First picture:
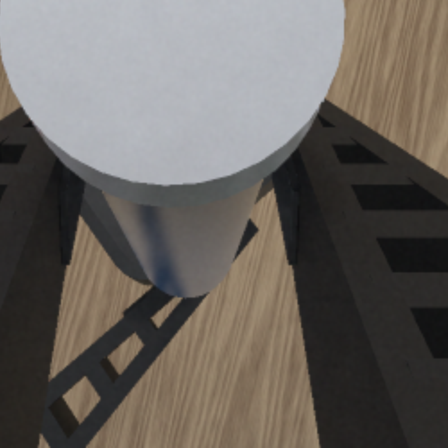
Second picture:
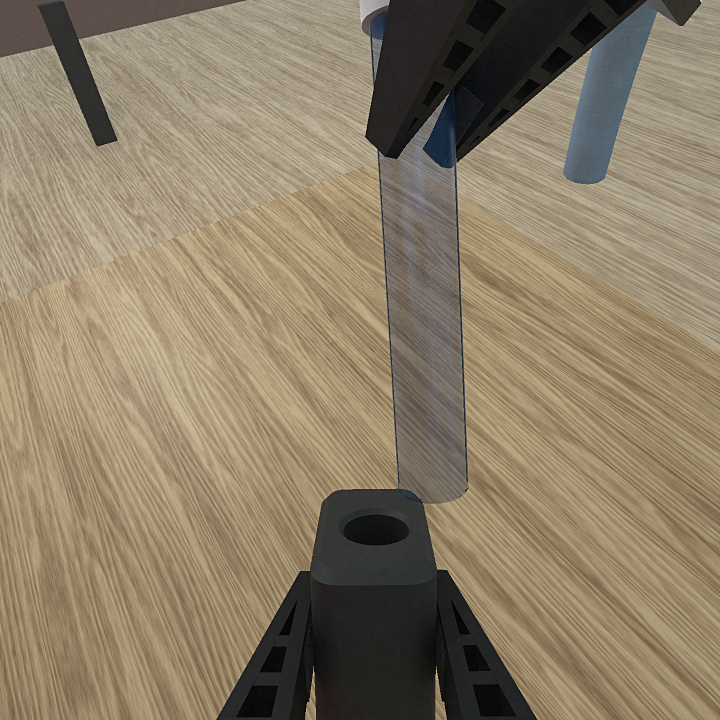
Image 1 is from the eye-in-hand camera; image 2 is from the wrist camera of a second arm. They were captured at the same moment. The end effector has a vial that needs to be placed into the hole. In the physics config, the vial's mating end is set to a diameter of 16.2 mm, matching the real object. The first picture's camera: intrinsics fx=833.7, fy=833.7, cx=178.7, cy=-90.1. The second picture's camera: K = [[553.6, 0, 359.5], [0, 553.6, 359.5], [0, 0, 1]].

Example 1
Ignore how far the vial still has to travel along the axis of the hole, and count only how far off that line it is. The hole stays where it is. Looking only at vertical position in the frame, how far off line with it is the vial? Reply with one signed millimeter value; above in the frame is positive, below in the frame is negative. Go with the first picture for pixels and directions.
-16.6 mm

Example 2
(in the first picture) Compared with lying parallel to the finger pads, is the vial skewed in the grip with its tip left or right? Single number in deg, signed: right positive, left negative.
+1

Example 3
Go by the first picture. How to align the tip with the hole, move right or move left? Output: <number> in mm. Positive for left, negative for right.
+0.4

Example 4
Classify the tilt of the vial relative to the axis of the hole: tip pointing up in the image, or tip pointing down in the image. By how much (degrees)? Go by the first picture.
3 deg down

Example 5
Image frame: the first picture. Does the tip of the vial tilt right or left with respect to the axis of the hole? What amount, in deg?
1 deg right
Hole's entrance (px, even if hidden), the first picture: (183,157)
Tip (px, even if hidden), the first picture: (186,245)
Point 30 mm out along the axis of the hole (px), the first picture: (183,126)
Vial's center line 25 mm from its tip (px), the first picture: (184,222)
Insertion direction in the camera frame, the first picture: [0.00, 0.43, 0.90]
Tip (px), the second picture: (433,489)
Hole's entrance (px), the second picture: (376,525)
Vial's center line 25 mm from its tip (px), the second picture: (427,384)
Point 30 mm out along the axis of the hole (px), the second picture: (374,412)
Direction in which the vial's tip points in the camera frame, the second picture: [0.07, 0.98, 0.18]
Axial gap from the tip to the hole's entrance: 14.2 mm
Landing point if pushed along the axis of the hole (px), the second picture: (432,545)
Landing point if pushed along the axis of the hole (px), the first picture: (185,250)

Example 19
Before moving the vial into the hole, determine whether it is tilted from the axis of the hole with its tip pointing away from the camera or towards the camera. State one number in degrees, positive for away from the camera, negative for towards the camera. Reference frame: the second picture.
-1
